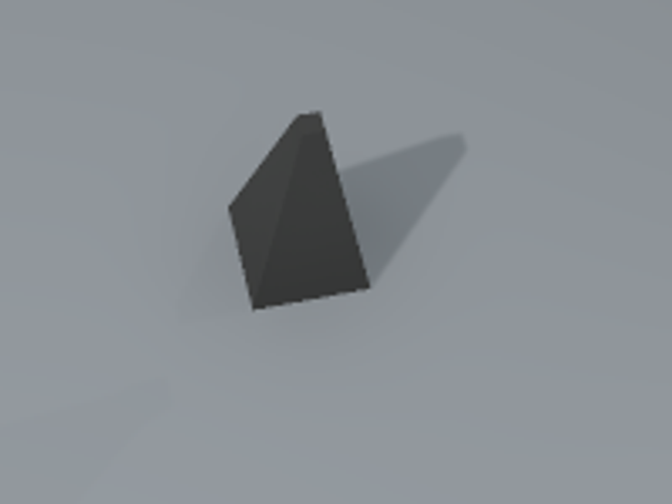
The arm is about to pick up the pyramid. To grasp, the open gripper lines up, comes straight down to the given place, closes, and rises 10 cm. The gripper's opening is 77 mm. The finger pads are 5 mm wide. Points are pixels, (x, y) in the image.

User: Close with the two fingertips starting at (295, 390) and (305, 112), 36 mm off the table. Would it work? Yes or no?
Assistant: Yes
